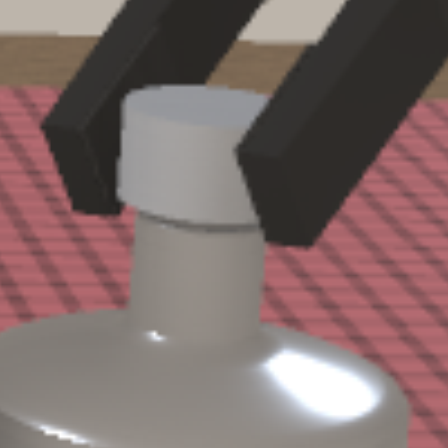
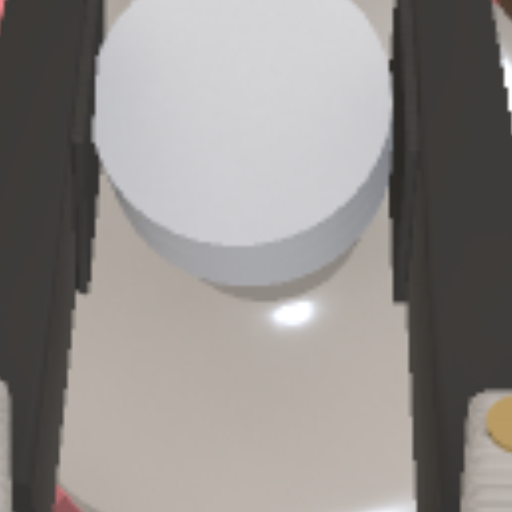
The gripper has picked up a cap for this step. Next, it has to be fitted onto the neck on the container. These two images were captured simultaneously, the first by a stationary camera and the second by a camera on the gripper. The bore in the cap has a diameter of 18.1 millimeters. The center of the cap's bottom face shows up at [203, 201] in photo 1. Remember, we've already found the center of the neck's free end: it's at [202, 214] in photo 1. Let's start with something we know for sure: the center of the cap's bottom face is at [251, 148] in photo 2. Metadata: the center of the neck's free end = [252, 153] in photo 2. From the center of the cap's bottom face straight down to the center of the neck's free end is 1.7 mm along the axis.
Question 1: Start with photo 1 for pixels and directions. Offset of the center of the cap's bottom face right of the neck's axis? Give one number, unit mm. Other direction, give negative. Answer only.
0

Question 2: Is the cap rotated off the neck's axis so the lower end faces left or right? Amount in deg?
0°
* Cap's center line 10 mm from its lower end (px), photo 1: [209, 128]
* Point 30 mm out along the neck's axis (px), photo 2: [221, 29]
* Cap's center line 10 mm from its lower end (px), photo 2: [242, 110]
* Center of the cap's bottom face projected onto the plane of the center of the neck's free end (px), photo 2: [252, 154]
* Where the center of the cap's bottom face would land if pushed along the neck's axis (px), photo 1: [202, 214]
